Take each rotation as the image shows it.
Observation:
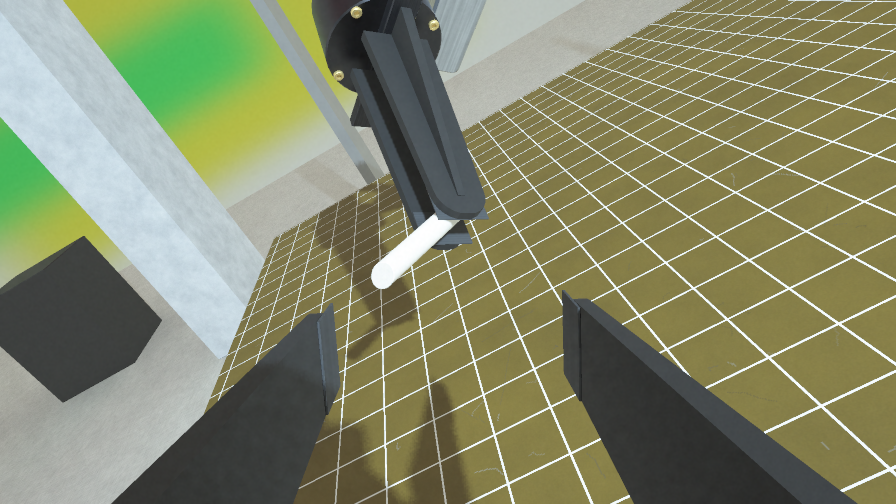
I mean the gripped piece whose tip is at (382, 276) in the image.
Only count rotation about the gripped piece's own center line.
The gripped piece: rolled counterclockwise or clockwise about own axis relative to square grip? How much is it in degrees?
Clockwise, 5°
